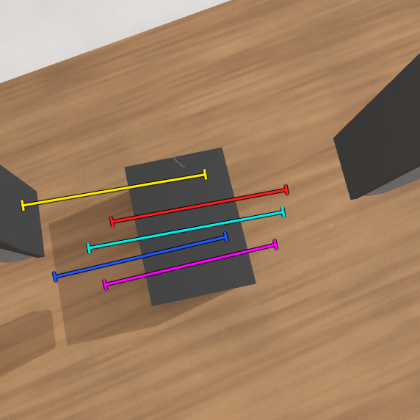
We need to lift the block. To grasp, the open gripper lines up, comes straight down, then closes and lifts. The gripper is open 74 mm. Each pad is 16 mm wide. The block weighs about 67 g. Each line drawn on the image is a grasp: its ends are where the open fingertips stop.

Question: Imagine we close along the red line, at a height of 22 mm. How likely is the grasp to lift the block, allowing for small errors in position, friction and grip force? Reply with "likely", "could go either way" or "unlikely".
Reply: likely
